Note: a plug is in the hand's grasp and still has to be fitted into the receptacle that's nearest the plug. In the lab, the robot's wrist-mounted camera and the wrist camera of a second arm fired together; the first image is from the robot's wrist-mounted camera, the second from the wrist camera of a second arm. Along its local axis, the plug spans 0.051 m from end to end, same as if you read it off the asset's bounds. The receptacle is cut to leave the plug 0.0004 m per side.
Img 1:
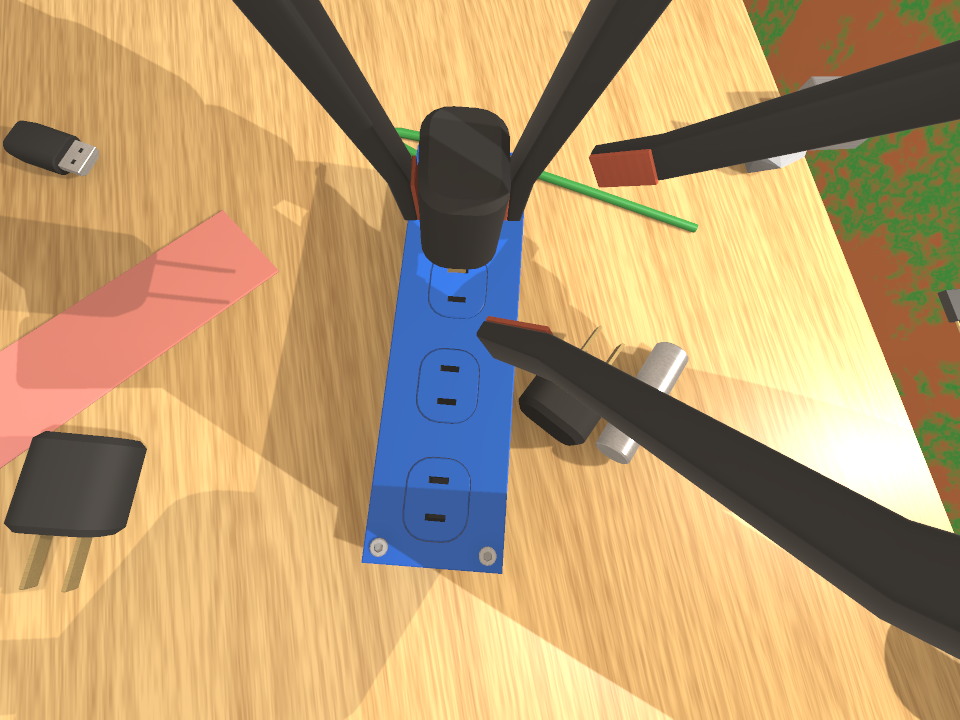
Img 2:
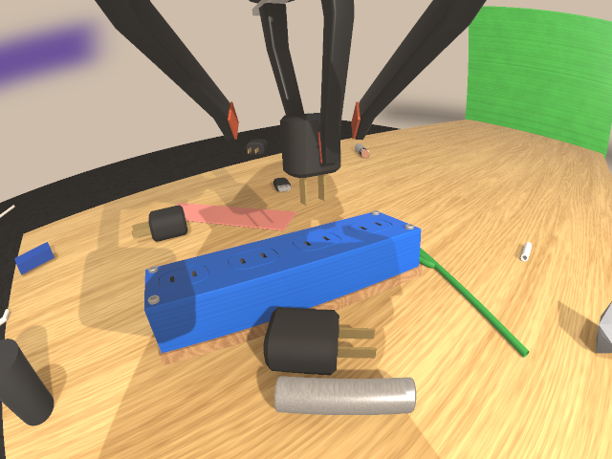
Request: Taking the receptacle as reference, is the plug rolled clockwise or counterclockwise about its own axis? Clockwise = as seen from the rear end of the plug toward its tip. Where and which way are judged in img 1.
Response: Counterclockwise
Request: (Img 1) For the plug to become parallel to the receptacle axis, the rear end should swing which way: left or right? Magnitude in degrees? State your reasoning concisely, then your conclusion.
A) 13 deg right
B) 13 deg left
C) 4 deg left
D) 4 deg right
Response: Tip at [456, 254]
50 mm back along its center line: [465, 155]
If it were straight, that would be at [452, 156]
The difference has a component of 12.4 px right
At about 4.05 px/mm, that's 12.4 / 4.05 = 3.1 mm
Its rear end leans asin(3.1 / 50) = 4° that way, so its tip points left
Final answer: C
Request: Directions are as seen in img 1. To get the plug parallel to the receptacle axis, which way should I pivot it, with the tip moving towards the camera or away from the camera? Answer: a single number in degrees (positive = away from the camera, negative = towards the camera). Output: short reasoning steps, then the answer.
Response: Tip at [456, 254]
50 mm back along its center line: [465, 155]
If it were straight, that would be at [452, 156]
The difference has a component of 1.4 px away from the camera
At about 3.44 px/mm, that's 1.4 / 3.44 = 0.4 mm
Its rear end leans asin(0.4 / 50) = 0° that way
Final answer: 0
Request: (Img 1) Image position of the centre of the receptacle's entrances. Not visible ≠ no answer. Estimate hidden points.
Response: [458, 284]
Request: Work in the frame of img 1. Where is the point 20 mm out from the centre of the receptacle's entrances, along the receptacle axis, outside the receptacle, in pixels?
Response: [457, 261]
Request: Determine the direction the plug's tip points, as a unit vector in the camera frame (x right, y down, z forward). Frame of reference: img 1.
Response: [-0.09, 0.28, 0.96]
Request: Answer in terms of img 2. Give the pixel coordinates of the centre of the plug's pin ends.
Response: [313, 202]
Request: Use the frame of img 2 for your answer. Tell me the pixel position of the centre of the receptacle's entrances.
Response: [316, 240]
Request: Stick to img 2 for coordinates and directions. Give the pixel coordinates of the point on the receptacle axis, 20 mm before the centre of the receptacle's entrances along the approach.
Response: [314, 209]
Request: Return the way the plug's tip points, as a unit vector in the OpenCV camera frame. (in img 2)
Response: [0.05, 0.92, 0.40]
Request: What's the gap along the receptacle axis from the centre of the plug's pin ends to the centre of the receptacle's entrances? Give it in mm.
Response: 24.9 mm
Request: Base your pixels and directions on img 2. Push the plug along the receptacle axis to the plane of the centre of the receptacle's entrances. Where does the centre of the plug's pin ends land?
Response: [316, 240]
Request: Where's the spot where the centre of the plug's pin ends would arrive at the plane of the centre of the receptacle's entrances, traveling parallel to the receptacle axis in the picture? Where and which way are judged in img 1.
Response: [457, 284]
